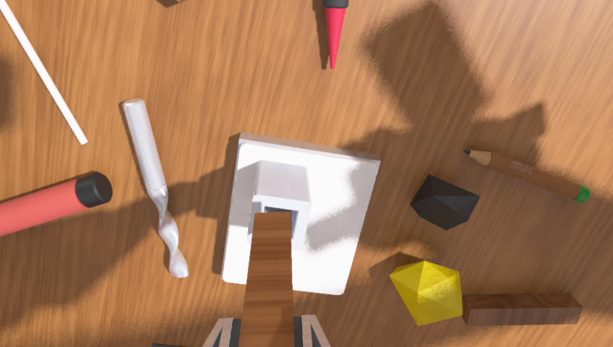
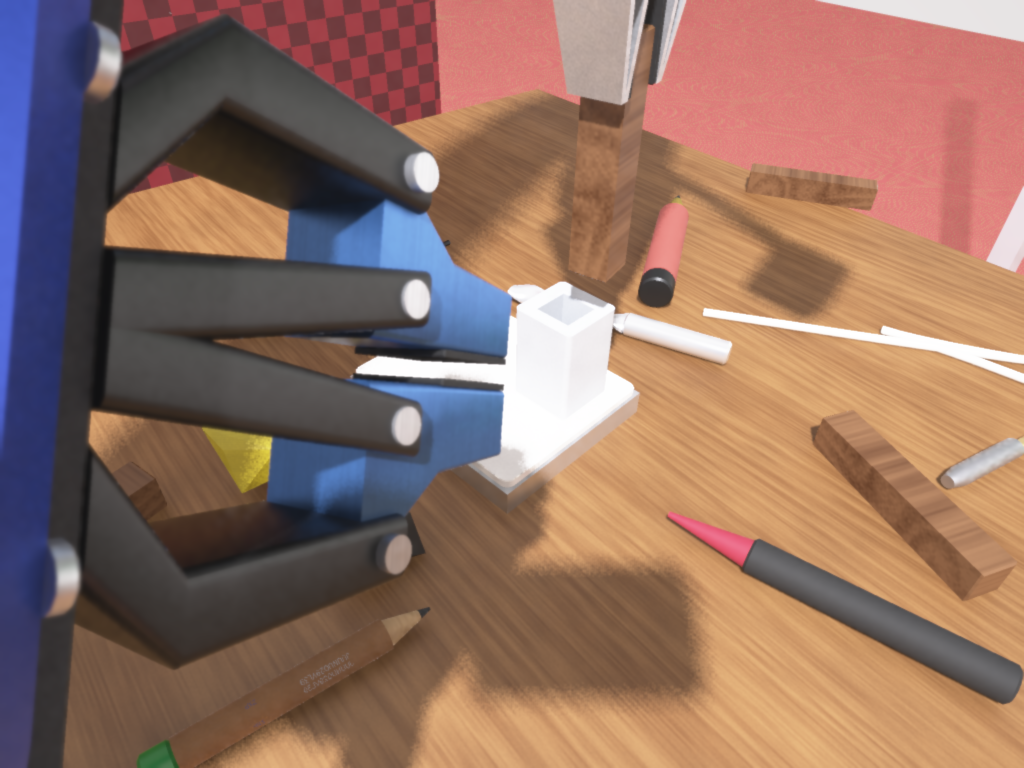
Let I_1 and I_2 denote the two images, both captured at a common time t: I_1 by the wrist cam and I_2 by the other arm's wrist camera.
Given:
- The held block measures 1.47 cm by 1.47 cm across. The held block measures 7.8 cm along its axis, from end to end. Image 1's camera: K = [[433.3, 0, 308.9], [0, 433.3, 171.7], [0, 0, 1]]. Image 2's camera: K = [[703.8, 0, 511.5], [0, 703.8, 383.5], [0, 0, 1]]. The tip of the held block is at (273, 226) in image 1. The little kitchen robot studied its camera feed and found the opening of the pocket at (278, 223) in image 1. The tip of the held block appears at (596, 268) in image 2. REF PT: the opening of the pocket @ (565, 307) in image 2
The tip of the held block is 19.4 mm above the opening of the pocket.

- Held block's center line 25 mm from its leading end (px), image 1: (271, 262)
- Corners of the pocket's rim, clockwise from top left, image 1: (264, 206), (297, 211), (292, 239), (259, 235)
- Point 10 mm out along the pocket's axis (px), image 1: (278, 235)
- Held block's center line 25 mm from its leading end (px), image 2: (603, 202)
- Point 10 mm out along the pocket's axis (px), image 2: (567, 284)
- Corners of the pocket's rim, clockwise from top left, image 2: (536, 307), (563, 291), (595, 307), (567, 324)
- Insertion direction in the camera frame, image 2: [-0.01, 0.77, 0.64]
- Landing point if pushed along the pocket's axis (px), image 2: (592, 314)
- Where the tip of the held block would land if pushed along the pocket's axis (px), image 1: (274, 204)
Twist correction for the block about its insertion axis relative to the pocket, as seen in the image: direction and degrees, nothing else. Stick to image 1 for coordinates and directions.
clockwise 11°
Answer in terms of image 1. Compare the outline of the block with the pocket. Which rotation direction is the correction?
Clockwise
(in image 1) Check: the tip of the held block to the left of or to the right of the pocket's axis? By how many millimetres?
Left, 2.2 mm
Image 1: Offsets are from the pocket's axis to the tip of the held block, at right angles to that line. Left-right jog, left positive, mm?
-2.2 mm
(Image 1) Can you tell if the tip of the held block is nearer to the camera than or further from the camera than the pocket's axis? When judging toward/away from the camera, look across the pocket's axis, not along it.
Nearer
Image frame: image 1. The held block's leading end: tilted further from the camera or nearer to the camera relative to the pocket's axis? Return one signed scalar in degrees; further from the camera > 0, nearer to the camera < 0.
0
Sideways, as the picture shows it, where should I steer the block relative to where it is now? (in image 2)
Further left
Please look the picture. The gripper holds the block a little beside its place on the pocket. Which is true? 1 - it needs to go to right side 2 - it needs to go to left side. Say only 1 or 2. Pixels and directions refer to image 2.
2
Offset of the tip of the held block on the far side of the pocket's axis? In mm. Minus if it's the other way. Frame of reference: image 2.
-3.2
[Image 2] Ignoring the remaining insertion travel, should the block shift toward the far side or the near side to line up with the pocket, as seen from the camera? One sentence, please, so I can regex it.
It should shift toward the far side.
